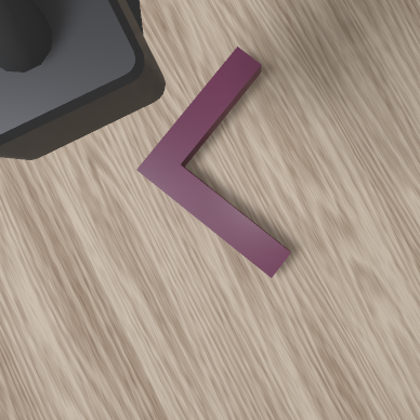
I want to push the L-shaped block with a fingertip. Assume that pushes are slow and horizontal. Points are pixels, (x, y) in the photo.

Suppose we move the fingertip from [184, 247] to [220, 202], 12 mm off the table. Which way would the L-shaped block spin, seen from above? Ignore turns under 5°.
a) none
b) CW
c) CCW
c
